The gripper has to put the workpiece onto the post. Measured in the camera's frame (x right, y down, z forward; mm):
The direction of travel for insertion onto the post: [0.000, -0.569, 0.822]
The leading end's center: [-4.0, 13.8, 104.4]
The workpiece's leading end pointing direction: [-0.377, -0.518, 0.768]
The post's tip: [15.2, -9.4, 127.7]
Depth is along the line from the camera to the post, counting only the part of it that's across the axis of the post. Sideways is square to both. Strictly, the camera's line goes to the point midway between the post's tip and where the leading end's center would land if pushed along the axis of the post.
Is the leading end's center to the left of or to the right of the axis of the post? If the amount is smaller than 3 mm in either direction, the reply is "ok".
left
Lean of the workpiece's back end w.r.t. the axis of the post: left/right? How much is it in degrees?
right, 22.2 deg
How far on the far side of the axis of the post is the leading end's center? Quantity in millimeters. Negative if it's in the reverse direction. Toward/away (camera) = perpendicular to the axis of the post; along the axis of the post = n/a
4.2
